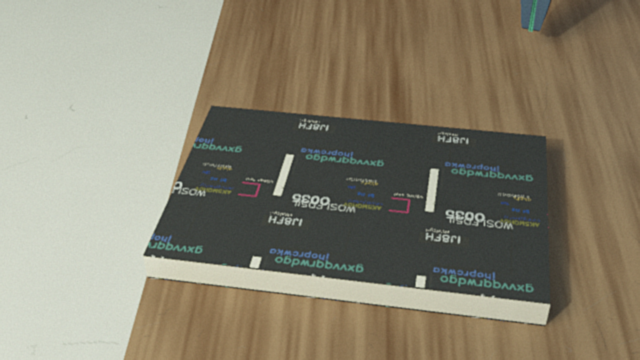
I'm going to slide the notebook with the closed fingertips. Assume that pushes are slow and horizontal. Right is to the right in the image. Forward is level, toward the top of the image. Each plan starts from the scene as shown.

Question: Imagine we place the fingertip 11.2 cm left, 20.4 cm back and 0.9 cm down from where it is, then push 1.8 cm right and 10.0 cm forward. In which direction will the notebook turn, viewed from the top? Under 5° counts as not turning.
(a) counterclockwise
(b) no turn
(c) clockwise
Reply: c

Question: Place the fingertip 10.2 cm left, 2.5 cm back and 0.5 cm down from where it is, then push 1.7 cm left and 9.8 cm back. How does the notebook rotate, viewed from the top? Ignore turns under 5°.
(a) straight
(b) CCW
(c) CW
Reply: b

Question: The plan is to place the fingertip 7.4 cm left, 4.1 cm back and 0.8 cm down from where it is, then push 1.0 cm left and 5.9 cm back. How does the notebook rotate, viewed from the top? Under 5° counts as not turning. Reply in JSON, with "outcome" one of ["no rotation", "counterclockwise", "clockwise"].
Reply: {"outcome": "no rotation"}

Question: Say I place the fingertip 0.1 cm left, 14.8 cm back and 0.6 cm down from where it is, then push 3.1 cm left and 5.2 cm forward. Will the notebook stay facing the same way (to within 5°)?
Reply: No

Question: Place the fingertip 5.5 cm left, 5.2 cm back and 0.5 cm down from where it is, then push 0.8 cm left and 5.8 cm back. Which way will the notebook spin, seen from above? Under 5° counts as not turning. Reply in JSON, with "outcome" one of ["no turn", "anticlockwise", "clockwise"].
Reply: {"outcome": "clockwise"}

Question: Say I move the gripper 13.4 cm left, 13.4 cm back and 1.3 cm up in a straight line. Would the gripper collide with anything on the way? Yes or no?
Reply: No

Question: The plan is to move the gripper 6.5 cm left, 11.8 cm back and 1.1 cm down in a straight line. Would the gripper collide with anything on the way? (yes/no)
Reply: yes

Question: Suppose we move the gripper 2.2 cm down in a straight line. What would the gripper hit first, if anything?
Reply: The table

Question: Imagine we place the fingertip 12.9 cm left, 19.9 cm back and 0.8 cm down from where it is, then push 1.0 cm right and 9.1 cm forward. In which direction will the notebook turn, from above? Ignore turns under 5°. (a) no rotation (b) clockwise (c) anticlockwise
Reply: b

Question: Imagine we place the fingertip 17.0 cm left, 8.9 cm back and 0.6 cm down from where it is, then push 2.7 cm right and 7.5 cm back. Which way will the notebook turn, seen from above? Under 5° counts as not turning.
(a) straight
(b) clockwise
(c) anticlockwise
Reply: c

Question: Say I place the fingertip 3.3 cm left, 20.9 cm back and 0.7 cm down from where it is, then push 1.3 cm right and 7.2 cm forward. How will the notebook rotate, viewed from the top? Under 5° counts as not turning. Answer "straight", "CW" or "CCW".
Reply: CCW

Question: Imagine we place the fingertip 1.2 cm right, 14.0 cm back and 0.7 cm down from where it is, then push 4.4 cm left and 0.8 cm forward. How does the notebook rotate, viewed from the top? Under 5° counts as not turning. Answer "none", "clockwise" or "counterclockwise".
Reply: none

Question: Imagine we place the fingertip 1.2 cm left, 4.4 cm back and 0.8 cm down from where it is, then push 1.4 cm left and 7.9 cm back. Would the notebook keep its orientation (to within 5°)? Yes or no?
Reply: No

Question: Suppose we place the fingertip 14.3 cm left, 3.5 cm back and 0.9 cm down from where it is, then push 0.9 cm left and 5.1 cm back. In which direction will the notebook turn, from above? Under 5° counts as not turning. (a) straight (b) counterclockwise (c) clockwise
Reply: b
